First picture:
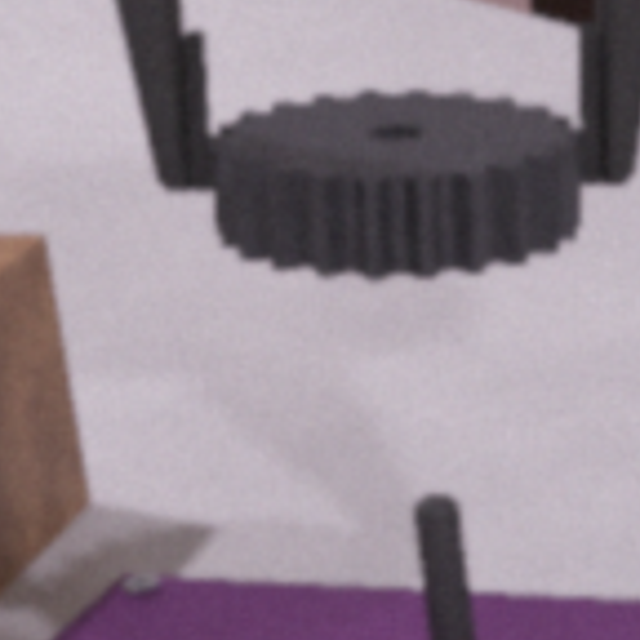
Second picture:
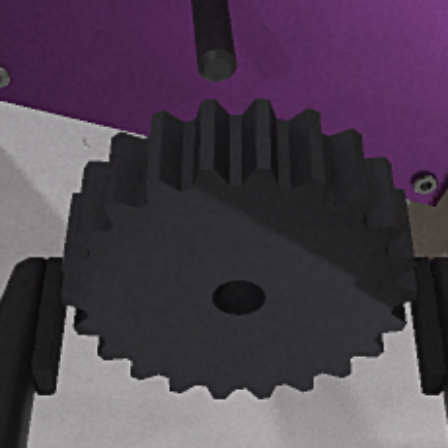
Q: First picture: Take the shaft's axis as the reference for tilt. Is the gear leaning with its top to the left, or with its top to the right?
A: Top to the right
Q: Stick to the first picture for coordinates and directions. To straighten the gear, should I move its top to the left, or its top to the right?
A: Top to the left
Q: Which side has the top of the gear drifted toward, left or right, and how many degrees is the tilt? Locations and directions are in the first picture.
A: Right, 4.9°
